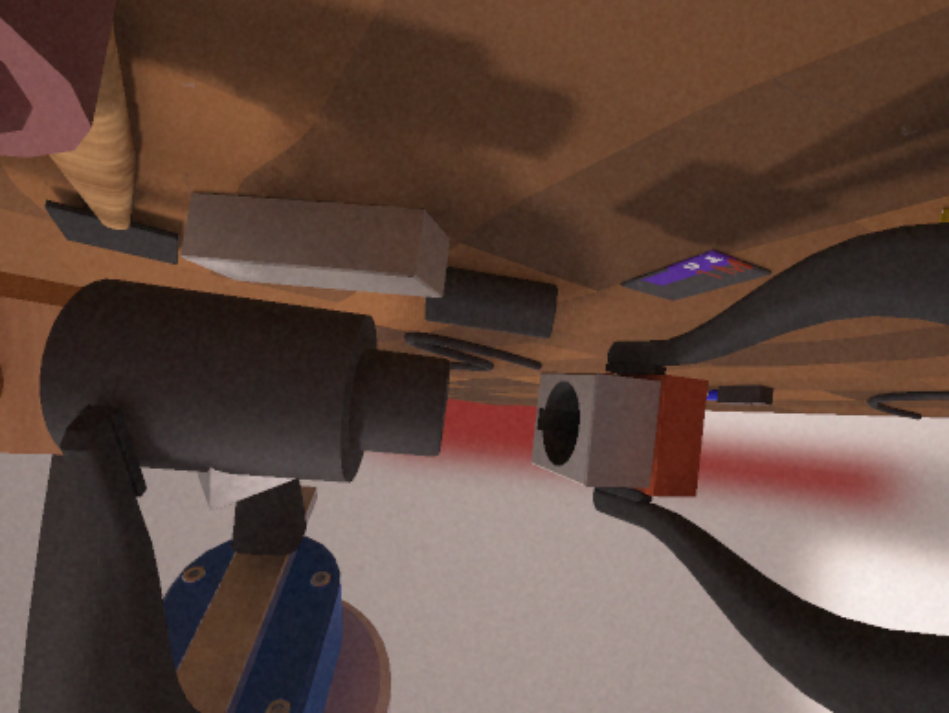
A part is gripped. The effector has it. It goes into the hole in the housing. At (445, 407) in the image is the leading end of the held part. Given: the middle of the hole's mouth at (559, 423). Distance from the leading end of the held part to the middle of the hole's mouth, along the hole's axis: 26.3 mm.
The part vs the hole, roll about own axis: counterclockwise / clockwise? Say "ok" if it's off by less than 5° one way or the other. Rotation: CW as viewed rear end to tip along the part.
Clockwise
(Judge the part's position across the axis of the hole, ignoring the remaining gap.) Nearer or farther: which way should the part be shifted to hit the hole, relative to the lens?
Farther
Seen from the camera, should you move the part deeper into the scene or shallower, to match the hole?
Deeper
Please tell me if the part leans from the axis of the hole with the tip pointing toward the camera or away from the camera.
Toward
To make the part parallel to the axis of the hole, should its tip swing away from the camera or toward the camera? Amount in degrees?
Away, 15°
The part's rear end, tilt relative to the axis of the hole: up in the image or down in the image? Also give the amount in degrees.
Up, 2°
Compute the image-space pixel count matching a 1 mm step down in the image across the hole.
4.7
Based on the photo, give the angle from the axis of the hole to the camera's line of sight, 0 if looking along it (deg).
65°
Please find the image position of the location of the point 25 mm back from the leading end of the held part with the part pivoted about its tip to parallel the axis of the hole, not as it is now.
(287, 394)
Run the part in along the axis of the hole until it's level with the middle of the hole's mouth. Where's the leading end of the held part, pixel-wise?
(573, 418)
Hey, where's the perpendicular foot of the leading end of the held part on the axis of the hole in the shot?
(436, 413)
